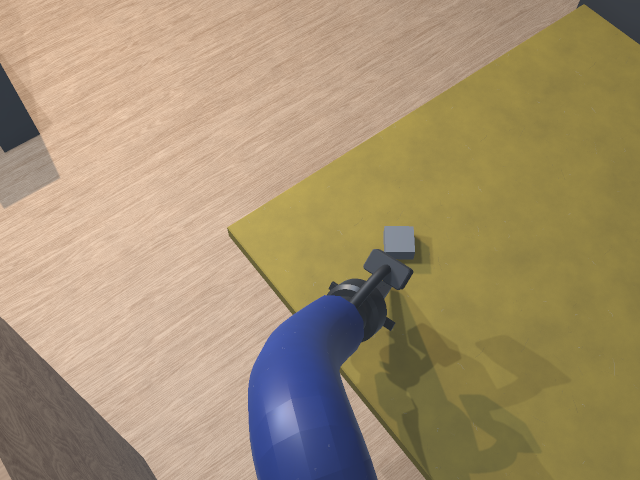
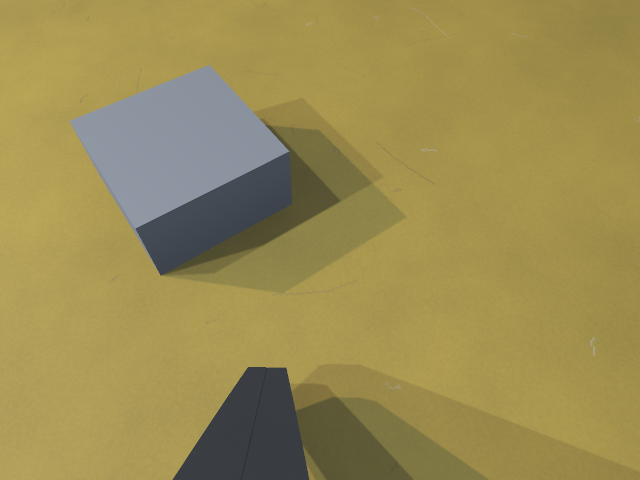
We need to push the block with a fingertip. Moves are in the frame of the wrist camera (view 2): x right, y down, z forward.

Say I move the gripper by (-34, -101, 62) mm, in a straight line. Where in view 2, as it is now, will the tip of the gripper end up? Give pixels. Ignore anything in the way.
(190, 45)

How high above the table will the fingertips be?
12 mm

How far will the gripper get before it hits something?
About 43 mm
